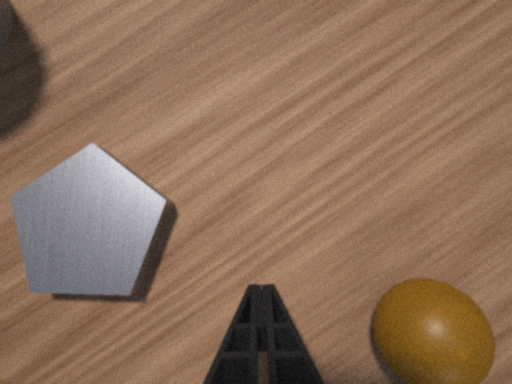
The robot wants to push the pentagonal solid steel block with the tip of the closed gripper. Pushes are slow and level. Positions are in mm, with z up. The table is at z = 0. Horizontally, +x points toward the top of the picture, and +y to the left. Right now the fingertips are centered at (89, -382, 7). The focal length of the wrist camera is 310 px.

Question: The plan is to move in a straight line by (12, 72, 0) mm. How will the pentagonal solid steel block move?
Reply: It slides, and turns clockwise by about 15° (seen from above).
